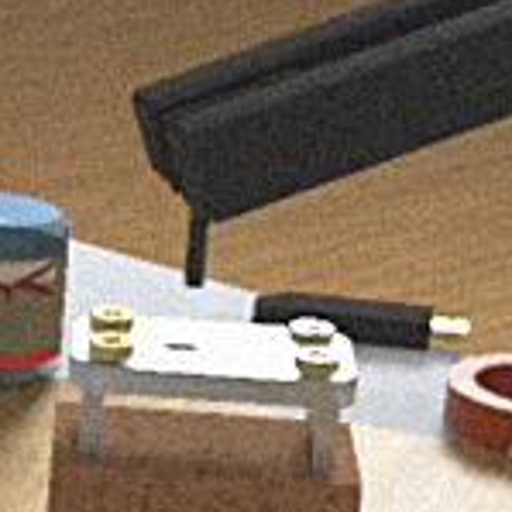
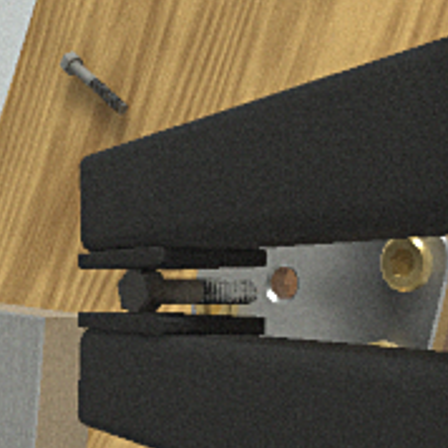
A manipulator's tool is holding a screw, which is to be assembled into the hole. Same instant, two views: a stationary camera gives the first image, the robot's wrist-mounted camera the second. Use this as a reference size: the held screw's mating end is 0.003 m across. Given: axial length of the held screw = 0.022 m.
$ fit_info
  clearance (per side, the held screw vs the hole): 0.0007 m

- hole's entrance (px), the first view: (180, 347)
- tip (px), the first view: (193, 285)
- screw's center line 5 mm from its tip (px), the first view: (196, 249)
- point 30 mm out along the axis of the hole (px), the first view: (199, 130)
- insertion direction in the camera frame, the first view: [-0.05, 0.95, 0.30]
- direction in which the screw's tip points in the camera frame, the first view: [-0.05, 0.95, 0.30]
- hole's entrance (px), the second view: (281, 283)
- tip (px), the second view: (248, 291)
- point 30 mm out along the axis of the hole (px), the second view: (133, 280)
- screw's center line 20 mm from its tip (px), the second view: (145, 290)
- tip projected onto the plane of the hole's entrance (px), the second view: (286, 292)
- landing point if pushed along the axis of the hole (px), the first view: (188, 349)

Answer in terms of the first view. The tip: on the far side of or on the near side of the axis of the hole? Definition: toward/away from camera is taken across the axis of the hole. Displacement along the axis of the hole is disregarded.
near side

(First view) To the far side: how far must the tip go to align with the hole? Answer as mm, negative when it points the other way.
1

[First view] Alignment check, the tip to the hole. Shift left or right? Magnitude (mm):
left, 1 mm

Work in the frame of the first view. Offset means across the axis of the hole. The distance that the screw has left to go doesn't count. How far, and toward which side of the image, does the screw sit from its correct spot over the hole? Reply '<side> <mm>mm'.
right 1mm
